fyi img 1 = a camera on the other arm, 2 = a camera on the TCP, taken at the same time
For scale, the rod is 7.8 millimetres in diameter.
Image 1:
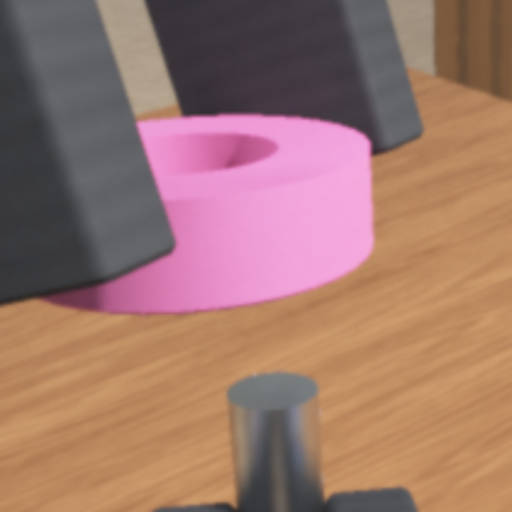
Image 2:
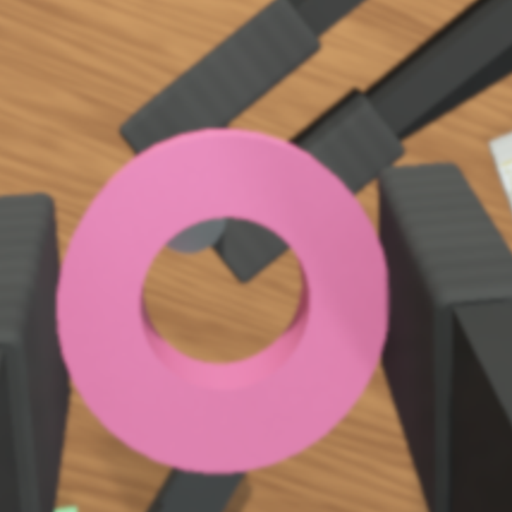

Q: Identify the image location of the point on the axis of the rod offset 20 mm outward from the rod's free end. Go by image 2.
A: [189, 248]
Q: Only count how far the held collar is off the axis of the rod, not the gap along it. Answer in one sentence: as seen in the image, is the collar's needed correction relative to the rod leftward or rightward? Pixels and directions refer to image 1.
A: Its needed correction is rightward.
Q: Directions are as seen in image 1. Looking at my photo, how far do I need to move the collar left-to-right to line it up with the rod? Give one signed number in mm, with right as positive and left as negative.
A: +5.6 mm
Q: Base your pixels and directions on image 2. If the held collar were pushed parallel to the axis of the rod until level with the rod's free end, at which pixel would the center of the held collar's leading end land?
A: [218, 259]
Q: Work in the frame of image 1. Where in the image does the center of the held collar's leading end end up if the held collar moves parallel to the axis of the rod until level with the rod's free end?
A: [206, 393]
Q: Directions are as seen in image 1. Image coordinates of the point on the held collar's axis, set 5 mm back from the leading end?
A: [188, 193]
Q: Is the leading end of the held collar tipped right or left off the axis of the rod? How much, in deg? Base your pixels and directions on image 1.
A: 0 deg
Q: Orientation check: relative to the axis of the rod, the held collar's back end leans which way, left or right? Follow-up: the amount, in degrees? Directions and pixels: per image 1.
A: 0 deg
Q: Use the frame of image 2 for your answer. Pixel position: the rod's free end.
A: [189, 216]
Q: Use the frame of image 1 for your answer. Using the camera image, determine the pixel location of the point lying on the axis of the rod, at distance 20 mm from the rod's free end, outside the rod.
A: [256, 158]
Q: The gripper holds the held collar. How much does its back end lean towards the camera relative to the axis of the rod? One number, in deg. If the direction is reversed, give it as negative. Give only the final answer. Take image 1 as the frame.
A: 0
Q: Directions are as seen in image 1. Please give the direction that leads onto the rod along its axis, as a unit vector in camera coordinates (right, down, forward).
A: [0.05, 0.94, 0.33]
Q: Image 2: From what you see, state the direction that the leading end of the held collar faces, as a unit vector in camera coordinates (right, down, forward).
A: [-0.11, 0.05, 0.99]
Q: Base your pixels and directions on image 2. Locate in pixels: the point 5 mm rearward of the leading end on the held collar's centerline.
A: [224, 294]
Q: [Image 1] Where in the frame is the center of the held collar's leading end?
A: [193, 253]
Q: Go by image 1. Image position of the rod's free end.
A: [272, 390]
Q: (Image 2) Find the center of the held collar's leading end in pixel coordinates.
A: [222, 283]
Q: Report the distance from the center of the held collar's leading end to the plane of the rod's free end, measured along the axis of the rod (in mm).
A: 12.5
